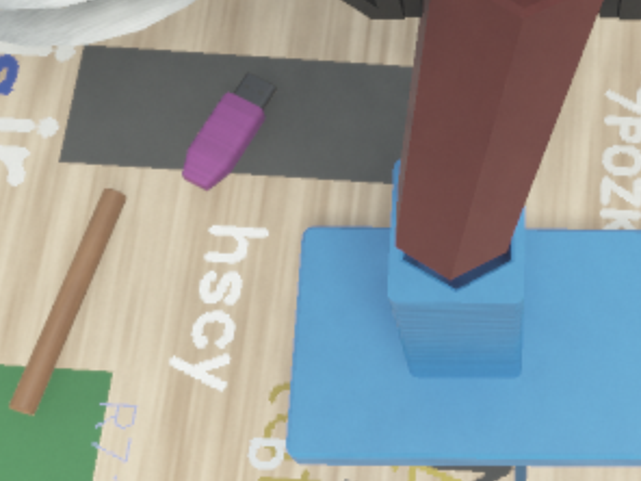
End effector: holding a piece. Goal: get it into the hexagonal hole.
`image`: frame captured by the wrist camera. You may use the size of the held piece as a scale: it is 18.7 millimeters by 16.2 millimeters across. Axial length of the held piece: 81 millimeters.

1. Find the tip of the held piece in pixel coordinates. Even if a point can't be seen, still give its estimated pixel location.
x=451, y=220
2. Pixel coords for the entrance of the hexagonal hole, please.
x=457, y=229
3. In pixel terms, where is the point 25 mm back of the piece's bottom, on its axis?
x=467, y=156
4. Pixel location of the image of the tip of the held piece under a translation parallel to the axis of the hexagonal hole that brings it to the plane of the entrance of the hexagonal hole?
x=460, y=297
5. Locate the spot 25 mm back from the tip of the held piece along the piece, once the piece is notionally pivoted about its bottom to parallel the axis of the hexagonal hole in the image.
x=444, y=154
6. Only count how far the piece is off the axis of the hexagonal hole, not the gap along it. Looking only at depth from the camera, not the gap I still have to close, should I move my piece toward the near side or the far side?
Toward the far side.
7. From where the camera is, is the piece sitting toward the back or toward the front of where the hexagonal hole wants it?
front
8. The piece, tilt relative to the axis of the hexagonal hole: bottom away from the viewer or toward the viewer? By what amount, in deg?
1 degree away
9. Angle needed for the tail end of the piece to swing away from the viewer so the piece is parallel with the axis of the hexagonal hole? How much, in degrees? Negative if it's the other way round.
1
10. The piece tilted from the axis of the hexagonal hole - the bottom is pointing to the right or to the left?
left
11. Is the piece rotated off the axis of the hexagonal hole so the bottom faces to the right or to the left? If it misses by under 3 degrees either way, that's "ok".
left
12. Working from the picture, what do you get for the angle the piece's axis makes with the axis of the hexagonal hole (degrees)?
7
